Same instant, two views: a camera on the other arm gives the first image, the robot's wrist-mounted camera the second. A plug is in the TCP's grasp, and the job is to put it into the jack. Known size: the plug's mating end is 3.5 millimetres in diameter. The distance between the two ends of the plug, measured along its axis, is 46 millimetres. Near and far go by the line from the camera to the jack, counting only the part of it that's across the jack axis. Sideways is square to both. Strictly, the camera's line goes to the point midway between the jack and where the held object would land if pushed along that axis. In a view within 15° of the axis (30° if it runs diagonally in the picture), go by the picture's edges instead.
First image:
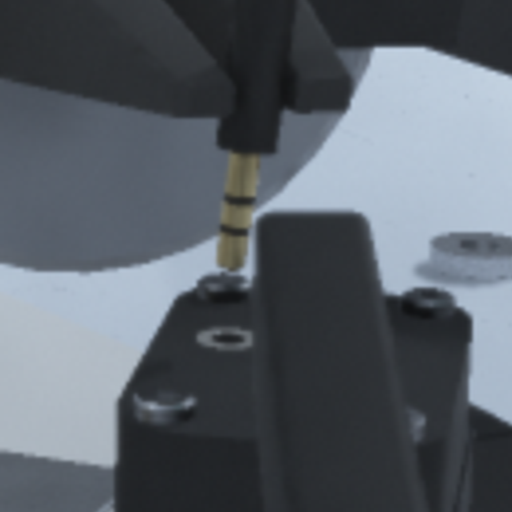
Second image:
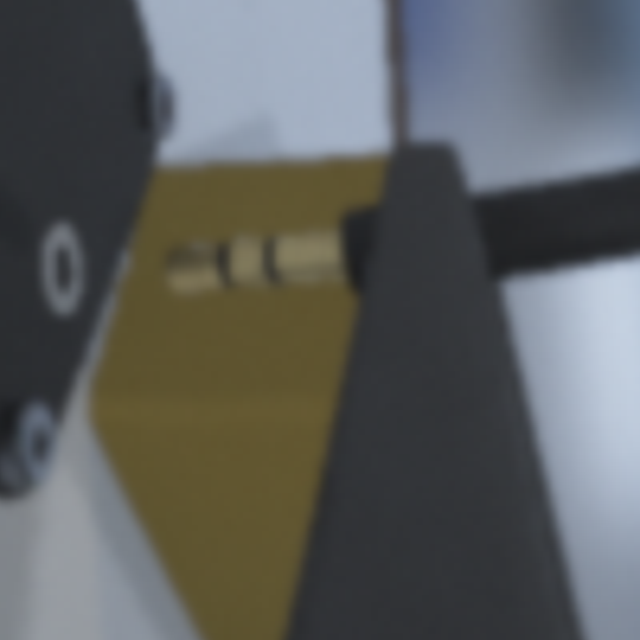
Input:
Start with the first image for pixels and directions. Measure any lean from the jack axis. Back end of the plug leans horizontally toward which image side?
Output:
Right
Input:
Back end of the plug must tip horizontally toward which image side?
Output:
Left
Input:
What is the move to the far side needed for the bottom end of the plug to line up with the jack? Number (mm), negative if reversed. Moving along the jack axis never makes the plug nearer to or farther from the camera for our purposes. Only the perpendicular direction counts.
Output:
0.1
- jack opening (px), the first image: [228, 339]
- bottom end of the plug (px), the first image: [229, 267]
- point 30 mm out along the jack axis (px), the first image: [237, 80]
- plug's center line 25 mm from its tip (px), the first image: [259, 51]
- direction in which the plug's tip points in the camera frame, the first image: [-0.12, 0.96, 0.26]
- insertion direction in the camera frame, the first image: [-0.02, 0.96, 0.28]
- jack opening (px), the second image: [62, 269]
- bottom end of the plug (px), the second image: [171, 269]
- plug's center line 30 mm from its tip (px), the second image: [576, 222]
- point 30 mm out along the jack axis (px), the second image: [463, 253]
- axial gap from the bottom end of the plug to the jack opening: 8.4 mm
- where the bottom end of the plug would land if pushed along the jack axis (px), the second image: [63, 269]
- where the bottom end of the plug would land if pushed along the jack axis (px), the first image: [227, 339]
